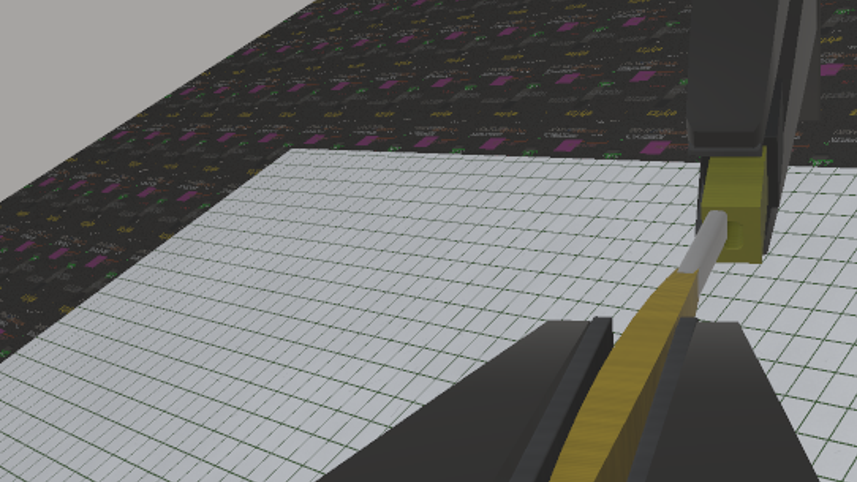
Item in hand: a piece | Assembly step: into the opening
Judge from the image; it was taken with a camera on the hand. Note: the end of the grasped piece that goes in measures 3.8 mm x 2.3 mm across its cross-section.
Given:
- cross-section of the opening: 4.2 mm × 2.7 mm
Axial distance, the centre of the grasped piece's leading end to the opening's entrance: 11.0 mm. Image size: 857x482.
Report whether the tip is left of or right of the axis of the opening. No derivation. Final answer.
Left
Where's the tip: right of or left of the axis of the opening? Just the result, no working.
Left
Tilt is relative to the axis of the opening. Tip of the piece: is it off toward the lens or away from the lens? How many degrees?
Away from the lens, 12.5°
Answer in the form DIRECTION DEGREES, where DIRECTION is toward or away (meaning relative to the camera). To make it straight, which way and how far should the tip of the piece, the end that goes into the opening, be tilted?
toward 12.5
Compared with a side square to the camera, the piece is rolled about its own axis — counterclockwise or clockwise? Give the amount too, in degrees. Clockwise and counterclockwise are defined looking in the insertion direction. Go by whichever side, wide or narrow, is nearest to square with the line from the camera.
Counterclockwise, 25.4°
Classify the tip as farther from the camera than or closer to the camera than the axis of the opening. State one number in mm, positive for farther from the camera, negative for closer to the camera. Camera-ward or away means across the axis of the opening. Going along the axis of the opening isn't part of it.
-10
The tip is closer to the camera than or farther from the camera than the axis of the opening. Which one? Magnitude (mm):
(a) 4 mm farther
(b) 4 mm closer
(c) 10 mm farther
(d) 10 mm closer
d
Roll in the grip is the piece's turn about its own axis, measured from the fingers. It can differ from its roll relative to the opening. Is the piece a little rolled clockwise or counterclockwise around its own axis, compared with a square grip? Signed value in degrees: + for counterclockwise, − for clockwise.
-0.8
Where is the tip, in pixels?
(717, 225)
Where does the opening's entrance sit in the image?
(731, 235)
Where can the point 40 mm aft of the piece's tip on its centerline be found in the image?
(614, 427)
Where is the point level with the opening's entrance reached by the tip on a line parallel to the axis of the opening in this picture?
(726, 170)
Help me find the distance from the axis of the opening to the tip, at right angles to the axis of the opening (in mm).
10 mm
